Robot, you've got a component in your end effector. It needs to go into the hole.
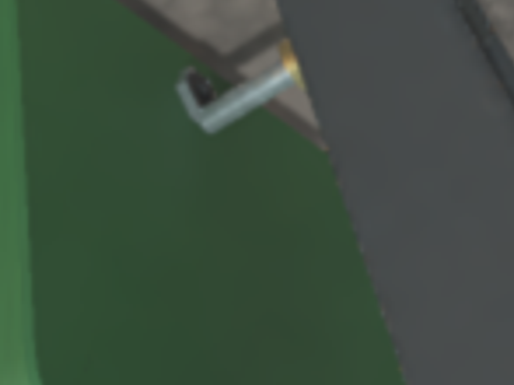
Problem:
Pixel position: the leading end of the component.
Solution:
[203, 123]

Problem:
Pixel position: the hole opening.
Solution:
[204, 95]

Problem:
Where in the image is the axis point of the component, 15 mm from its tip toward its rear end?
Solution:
[279, 76]

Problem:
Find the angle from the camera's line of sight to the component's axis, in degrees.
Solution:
66°

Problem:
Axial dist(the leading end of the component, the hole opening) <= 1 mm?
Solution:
Yes

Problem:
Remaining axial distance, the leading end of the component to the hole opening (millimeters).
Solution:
0.2 mm

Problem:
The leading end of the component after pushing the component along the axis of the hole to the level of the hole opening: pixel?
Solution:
[202, 123]

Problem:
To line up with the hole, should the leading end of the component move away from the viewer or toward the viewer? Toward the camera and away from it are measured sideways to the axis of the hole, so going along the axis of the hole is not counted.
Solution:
Away

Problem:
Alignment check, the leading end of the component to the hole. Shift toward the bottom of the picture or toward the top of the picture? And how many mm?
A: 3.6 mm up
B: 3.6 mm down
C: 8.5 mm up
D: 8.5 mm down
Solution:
A
